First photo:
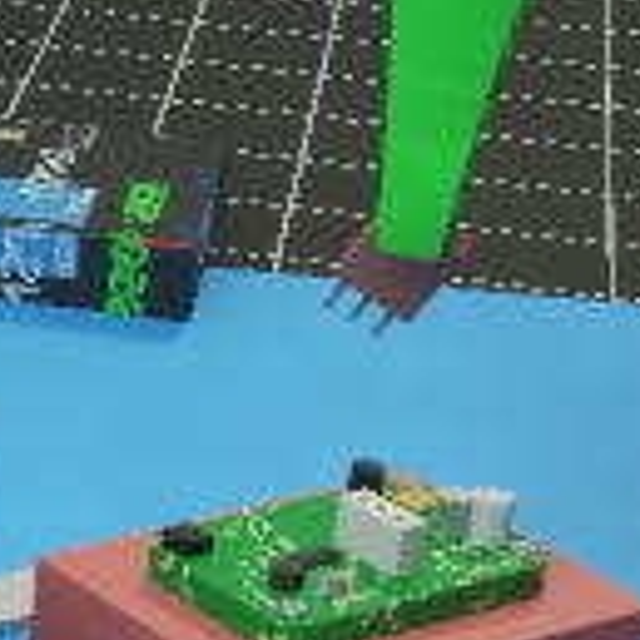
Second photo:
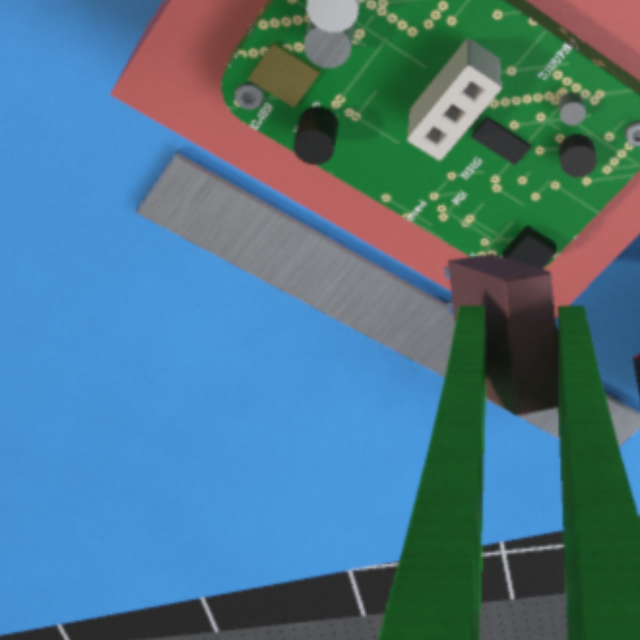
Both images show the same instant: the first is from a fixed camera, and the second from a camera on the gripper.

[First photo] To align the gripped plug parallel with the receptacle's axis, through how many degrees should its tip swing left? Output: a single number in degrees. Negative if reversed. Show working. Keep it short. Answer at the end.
Tip at [350, 319]
10 mm back along its center line: [377, 287]
If it were straight, that would be at [357, 268]
The difference has a component of 23.0 px right
At about 5.61 px/mm, that's 23.0 / 5.61 = 4.1 mm
Its back end leans asin(4.1 / 10) = 24° that way, so its tip points left
Answer: -24
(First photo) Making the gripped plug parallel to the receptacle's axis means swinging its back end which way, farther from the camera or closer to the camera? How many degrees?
26° farther
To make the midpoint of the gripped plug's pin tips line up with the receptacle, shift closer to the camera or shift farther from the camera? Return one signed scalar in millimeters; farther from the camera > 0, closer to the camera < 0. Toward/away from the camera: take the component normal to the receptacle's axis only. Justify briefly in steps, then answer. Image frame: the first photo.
The first photo: tip at [350, 319], receptacle at [383, 508]
The second photo: tip at [453, 307], receptacle at [453, 114]
Let g be the gap along the axis, d the offset away from the first photo's camera, and s the offset to the right in the first photo
s ≈ -10.6 mm
In the first photo it looks 33.6 mm out along the axis: 0.92 g + 0.39 d = 33.6
In the second photo it looks 0.5 mm across the axis (right is positive): -0.98 d - 0.17 s = 0.5
Solving: g = 36.0 mm, d = 1.3 mm
Answer: -1.3
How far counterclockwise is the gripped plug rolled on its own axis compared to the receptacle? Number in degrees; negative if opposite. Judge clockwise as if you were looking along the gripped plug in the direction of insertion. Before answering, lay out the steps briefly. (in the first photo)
Across its tip, its midline runs from [323, 301] to [377, 336]
Matched to the receptacle, that would run from [335, 293] to [365, 344]
So it's rolled about 38° counterclockwise
Answer: 38
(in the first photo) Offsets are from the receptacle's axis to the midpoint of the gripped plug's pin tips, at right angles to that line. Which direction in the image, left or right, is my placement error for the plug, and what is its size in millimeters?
Left, 10.6 mm
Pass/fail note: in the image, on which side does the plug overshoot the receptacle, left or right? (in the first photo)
Left
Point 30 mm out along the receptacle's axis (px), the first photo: [404, 359]
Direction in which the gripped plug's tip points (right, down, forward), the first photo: [-0.33, 0.54, 0.77]
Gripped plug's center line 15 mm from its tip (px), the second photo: [491, 324]
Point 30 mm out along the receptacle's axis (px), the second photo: [452, 219]
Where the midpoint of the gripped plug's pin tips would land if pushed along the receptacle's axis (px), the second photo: [455, 170]
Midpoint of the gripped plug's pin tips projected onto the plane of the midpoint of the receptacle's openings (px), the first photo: [326, 498]
